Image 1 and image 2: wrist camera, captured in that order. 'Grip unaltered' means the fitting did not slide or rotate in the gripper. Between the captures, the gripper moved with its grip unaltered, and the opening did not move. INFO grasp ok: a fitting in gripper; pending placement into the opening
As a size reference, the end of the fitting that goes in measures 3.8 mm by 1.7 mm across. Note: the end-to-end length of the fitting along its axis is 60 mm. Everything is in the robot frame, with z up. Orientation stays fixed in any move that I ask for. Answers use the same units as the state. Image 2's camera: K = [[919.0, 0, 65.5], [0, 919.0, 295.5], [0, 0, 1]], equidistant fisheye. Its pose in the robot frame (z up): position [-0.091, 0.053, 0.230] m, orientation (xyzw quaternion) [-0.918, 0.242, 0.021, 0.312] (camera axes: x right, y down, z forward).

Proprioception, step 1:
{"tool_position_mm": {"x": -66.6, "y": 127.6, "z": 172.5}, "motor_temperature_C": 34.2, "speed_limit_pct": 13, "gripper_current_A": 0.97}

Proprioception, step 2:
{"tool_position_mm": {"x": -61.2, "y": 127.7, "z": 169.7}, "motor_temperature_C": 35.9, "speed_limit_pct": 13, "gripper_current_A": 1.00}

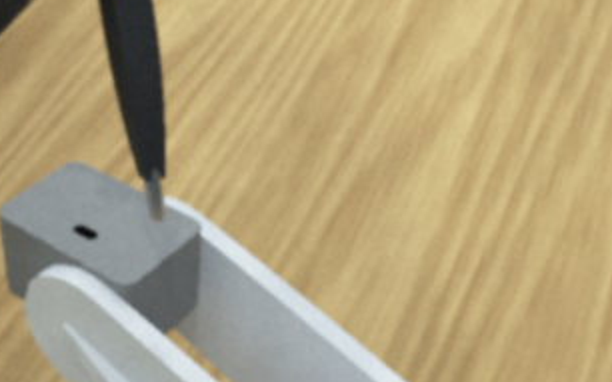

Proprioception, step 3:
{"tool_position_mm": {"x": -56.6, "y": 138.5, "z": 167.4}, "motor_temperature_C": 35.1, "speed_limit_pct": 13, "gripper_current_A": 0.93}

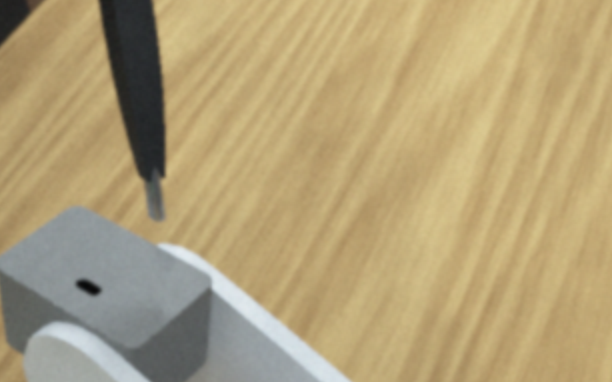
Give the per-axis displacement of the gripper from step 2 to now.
{"x": 4.6, "y": 10.8, "z": -2.3}
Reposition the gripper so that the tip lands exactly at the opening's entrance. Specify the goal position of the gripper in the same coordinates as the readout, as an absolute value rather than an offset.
{"x": -67.4, "y": 141.2, "z": 157.1}
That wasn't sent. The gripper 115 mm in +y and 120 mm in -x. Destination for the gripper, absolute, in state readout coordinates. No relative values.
{"x": -176.6, "y": 253.5, "z": 167.4}
